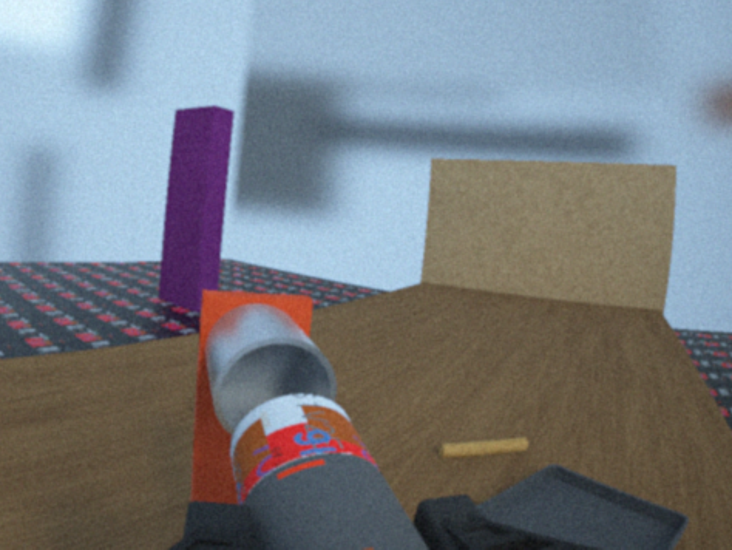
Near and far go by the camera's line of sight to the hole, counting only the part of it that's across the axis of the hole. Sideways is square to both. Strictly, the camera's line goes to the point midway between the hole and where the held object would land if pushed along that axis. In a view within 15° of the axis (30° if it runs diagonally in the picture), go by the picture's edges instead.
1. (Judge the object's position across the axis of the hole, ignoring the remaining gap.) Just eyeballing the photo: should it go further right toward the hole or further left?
It should go further right.
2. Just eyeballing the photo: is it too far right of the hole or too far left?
It's too far left.
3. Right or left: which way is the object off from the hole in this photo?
It's off to the left.
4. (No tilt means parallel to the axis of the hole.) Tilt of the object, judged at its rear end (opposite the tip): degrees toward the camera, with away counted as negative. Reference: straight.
-6°
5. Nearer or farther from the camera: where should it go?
nearer
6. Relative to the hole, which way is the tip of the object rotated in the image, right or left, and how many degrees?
Right, 3 degrees
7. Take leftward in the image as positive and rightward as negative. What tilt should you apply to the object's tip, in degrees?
3°
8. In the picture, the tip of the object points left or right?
right
